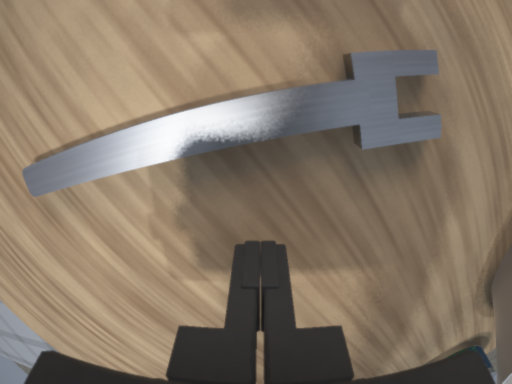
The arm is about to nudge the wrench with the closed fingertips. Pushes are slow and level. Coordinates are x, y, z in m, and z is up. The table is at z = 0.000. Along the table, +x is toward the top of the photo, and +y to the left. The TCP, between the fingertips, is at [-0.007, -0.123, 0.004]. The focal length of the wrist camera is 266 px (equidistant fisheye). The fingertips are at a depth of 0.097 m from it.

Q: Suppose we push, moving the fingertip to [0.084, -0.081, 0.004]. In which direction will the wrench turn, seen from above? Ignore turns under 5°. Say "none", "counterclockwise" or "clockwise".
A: clockwise
